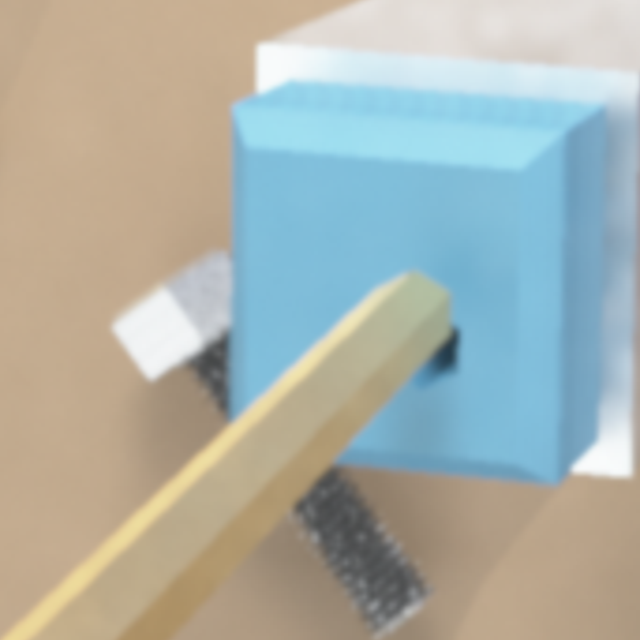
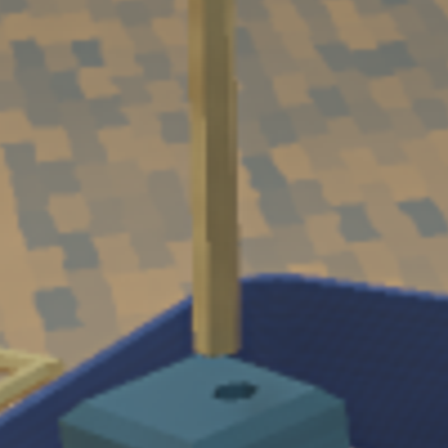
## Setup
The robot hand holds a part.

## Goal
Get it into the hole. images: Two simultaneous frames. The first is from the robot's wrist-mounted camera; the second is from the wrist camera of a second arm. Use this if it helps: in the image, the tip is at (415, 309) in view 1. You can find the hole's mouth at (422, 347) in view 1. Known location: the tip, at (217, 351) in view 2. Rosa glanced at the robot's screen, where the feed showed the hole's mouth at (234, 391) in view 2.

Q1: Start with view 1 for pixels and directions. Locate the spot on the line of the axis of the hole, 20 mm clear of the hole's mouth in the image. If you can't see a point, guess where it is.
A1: (240, 491)

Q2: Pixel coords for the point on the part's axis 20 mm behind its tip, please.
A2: (273, 453)

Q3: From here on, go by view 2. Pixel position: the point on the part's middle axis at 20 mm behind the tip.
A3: (214, 159)

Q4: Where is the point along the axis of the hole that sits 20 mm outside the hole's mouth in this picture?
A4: (214, 205)

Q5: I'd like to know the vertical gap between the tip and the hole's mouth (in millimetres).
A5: 3 mm

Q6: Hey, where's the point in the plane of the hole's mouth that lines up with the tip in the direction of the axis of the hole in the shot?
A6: (220, 380)

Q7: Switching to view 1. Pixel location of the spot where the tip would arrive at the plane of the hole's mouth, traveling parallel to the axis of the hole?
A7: (440, 290)

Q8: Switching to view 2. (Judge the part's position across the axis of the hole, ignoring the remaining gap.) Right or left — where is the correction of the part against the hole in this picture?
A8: Right

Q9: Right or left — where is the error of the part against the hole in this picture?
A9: Left

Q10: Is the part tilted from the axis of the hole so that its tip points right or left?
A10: left

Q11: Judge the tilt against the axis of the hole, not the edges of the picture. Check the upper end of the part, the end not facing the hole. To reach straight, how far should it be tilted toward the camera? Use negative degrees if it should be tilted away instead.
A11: 4°

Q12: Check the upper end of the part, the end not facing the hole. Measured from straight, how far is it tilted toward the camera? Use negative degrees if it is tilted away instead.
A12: -4°

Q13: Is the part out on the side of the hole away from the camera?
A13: Yes
